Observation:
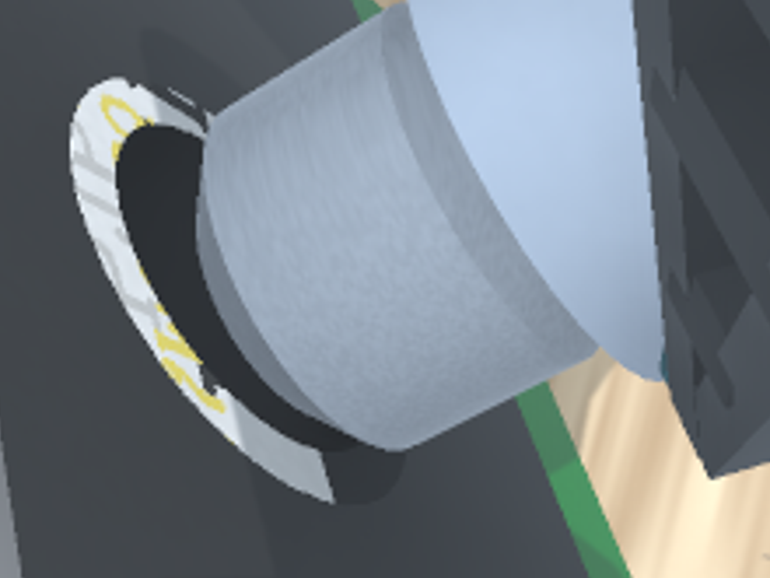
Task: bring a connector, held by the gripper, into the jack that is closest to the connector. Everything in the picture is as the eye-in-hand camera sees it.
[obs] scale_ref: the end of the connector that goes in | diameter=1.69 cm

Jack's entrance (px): [252, 283]
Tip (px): [283, 297]
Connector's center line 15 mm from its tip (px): [569, 136]
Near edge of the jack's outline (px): [177, 333]
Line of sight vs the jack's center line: 66 degrees
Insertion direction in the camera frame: [-0.79, 0.55, 0.27]
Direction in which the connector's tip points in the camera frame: [-0.82, 0.47, 0.32]
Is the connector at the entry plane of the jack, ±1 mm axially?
Yes
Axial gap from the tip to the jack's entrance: 0.8 mm
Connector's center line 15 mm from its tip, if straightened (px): [555, 107]
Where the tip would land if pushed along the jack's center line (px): [270, 306]
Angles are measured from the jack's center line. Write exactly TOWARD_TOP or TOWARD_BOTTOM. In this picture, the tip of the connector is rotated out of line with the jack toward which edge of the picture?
TOWARD_TOP
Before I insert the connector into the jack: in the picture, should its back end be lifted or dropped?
Lifted
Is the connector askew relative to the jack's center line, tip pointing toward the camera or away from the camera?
Away
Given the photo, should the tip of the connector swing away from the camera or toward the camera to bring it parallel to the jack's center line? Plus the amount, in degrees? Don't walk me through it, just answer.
Toward, 3 degrees
